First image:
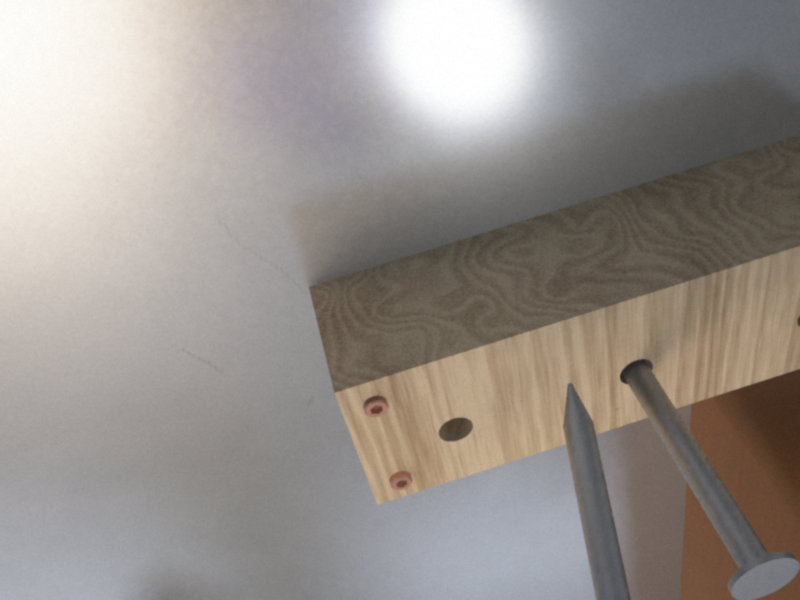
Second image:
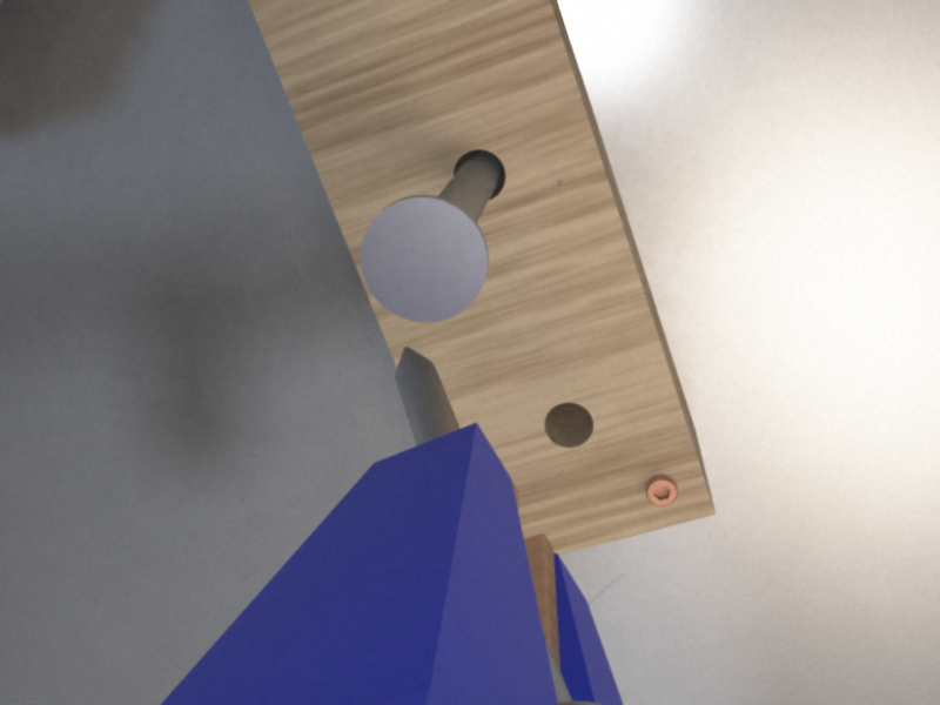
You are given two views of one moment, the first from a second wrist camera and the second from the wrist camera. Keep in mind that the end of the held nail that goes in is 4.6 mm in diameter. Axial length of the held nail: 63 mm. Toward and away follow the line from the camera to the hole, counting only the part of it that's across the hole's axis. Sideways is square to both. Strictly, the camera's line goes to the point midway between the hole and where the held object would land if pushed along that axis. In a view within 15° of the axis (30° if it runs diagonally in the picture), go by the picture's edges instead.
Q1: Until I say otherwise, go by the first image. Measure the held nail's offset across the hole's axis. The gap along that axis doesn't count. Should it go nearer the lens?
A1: No
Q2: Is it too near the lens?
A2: Yes
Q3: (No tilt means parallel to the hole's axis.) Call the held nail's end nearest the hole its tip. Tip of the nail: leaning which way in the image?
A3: Right
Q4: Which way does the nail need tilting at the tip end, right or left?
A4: Left
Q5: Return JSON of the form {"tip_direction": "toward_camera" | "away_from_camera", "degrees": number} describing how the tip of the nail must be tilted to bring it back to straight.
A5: {"tip_direction": "away_from_camera", "degrees": 14}
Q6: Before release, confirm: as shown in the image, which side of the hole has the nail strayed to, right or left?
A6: Right
